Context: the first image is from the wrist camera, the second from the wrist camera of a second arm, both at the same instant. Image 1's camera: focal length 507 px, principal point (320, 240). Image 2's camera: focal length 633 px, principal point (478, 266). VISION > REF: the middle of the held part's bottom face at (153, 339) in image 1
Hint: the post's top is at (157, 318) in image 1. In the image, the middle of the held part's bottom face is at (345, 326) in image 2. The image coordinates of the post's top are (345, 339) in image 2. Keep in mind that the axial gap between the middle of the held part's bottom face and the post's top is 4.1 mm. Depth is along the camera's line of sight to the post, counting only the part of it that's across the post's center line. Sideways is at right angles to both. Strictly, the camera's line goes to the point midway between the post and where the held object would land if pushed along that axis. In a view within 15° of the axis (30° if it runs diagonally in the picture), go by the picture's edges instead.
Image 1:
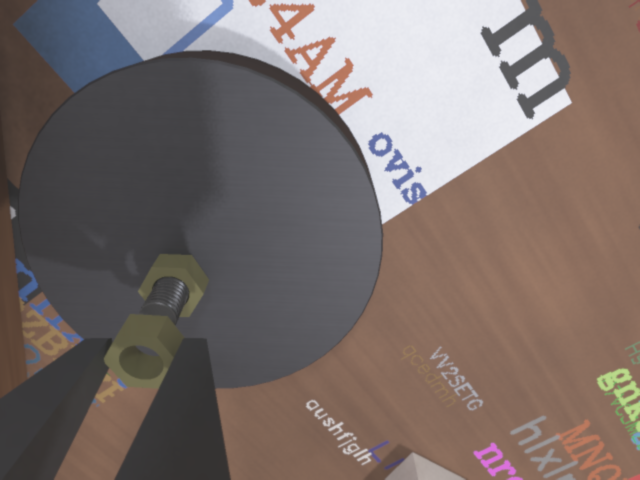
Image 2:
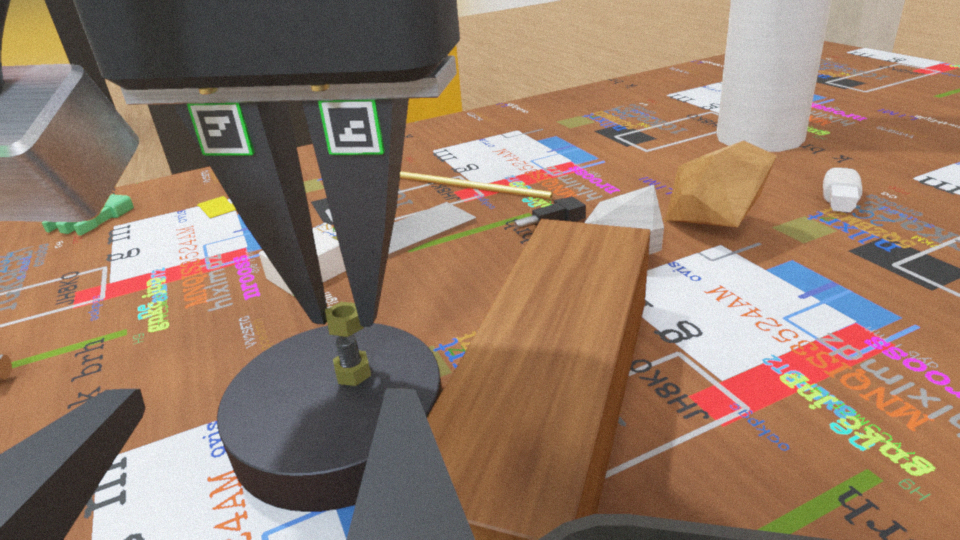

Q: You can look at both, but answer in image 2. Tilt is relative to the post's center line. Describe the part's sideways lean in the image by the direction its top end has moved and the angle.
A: Right, 4°
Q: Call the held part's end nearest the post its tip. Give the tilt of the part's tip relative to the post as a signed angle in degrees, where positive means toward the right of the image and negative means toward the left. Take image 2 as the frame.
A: -4°
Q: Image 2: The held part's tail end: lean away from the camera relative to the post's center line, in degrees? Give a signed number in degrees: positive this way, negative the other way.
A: 2
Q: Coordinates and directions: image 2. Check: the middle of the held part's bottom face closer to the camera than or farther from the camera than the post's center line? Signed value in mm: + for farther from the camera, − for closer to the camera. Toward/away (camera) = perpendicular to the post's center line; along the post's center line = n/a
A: 2
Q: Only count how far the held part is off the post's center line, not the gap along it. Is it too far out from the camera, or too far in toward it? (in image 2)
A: Too far out from the camera, 2 mm.
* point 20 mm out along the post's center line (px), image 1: (123, 384)
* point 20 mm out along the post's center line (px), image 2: (335, 295)
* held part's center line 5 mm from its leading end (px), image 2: (344, 315)
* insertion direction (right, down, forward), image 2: [0.08, 0.85, 0.51]
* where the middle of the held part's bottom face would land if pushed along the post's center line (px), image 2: (347, 335)
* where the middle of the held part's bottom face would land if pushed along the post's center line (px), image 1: (159, 327)
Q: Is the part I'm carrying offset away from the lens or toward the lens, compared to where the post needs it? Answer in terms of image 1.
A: It's offset away from the lens.
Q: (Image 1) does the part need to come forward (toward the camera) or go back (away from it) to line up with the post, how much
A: forward, 2 mm
